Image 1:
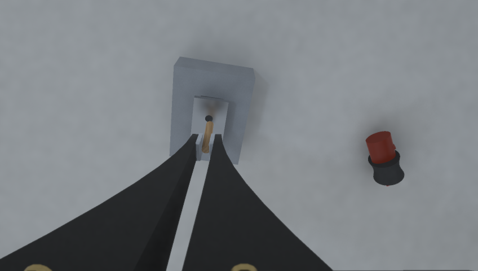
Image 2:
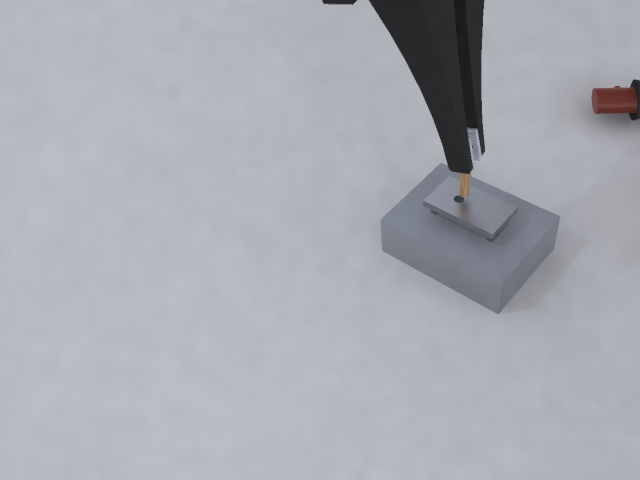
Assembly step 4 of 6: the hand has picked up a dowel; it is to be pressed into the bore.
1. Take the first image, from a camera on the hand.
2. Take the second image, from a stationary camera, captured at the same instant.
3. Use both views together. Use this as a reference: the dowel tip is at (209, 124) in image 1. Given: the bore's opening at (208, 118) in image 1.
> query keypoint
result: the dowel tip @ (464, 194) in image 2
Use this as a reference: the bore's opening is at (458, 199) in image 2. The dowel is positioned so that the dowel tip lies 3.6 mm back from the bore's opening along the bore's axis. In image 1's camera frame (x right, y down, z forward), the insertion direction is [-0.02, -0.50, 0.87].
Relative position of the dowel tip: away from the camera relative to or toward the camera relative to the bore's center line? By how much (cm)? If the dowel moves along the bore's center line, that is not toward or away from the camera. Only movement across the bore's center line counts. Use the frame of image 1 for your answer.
Away, 0.22 cm
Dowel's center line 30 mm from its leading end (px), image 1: (205, 149)
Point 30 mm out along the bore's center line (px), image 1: (204, 142)
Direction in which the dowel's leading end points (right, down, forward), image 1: [-0.02, -0.51, 0.86]
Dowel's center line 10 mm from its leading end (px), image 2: (465, 178)
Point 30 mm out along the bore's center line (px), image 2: (461, 152)
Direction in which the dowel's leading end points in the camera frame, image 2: [0.10, 0.68, 0.73]
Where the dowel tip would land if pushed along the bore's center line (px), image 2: (464, 199)
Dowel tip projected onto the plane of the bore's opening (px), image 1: (210, 121)

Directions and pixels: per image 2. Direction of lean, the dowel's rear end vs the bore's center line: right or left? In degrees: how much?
Right, 0.3°
